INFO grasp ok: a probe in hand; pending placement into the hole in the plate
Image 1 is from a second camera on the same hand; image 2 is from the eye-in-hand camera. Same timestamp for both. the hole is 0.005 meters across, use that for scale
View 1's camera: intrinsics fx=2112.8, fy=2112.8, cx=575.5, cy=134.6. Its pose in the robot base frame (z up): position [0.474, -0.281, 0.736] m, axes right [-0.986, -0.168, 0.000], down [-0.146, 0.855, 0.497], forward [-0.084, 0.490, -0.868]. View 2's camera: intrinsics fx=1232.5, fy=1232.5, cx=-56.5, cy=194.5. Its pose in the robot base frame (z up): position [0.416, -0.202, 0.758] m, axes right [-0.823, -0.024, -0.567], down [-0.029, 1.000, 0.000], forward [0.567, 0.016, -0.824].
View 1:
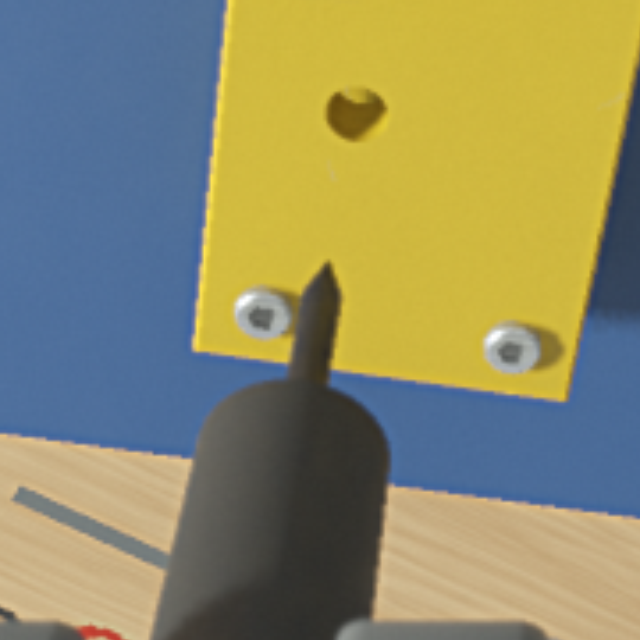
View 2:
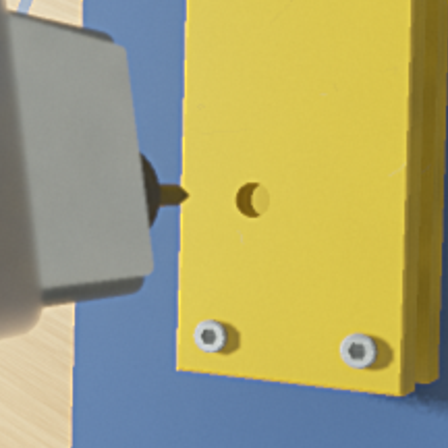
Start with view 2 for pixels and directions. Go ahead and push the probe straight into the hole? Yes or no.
Yes. It's lined up and straight, so slide it straight in.

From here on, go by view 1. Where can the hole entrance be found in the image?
(356, 114)

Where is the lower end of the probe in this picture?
(328, 262)

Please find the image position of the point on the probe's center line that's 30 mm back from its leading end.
(276, 557)

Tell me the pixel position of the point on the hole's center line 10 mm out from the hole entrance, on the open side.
(344, 181)

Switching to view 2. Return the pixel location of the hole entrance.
(252, 200)

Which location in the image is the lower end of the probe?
(188, 195)

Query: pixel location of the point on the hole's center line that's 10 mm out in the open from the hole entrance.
(225, 200)

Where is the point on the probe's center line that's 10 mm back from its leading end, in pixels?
(154, 195)

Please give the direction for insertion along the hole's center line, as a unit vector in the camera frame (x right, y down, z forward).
[0.57, 0.00, 0.82]

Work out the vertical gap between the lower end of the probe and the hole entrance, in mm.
22 mm

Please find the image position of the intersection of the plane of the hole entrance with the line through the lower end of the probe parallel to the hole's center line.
(252, 195)

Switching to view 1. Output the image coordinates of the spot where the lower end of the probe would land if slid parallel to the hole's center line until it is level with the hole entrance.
(357, 107)
